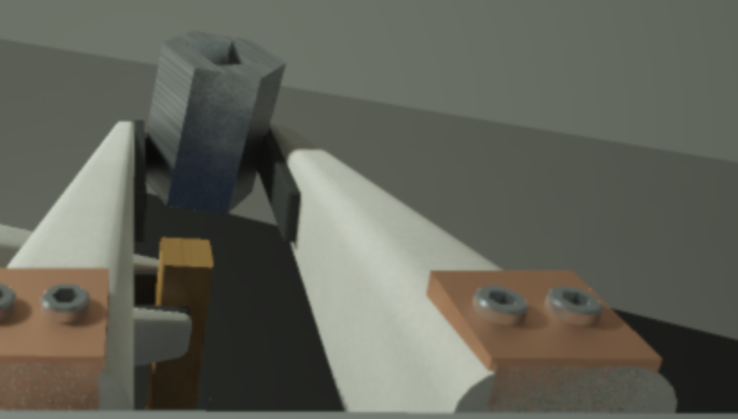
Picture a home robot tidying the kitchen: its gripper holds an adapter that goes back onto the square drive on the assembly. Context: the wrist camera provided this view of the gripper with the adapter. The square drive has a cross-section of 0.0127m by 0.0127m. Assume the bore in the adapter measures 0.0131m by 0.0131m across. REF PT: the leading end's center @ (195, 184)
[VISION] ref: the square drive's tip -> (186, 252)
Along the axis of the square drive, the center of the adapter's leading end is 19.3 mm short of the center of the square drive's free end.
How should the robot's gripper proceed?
Swing the adapter's tail end 5.6° left and 2.6° away from the camera, pivoting on its leading end. Twist it 27.3° clockwise, as seen from its tail end. Then push it straight on.
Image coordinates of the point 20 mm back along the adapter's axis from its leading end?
(211, 110)
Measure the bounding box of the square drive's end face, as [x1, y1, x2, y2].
[160, 237, 213, 267]
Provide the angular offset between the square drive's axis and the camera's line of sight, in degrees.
57.5°
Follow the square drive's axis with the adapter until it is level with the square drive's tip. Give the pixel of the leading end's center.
(188, 251)
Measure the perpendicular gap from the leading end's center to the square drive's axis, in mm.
0.5 mm
